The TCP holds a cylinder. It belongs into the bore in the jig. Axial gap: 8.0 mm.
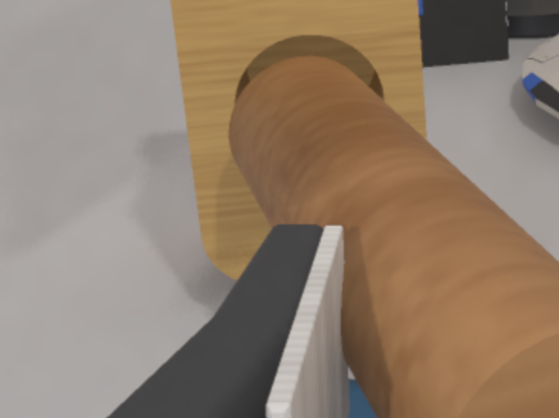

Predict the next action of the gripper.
Swing the cylinder's rear end 16° left, pivoting on its tip. Shift the cylinder 1.2 mm right and 0.7 mm toward the camera. Then slide it straight in.
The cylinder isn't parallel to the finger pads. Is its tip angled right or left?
Left
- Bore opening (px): (310, 105)
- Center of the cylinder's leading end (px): (302, 126)
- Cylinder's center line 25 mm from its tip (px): (348, 184)
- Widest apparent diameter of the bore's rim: 150 px
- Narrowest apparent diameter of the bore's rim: 138 px
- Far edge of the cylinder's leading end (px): (300, 194)
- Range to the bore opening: 17.4 cm
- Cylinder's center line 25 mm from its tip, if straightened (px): (299, 192)
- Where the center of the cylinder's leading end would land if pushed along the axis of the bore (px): (303, 109)
